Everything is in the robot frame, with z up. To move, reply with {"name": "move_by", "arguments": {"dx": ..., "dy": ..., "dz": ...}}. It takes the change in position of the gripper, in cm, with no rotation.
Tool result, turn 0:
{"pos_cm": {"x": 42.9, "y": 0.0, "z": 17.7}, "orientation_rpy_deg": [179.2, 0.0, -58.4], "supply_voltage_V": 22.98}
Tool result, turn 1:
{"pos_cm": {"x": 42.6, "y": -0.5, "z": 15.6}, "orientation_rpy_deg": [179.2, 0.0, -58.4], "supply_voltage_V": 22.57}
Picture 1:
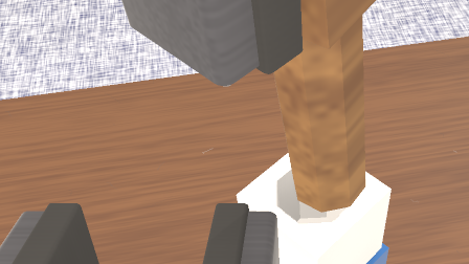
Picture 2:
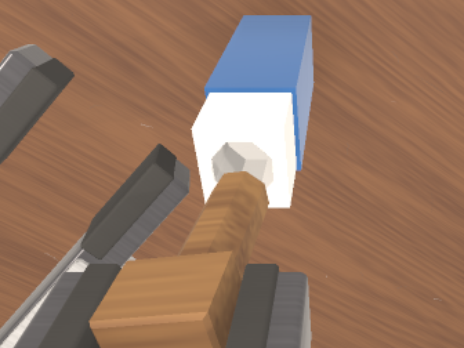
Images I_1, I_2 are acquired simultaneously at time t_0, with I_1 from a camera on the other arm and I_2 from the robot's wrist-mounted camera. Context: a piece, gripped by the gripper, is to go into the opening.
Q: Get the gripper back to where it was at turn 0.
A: {"name": "move_by", "arguments": {"dx": 0.3, "dy": 0.5, "dz": 2.1}}

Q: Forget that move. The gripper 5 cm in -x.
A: {"name": "move_by", "arguments": {"dx": -5.0, "dy": 0.0, "dz": 0.0}}

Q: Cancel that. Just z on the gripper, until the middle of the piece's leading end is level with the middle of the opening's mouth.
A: {"name": "move_by", "arguments": {"dx": 0.0, "dy": 0.0, "dz": -0.6}}
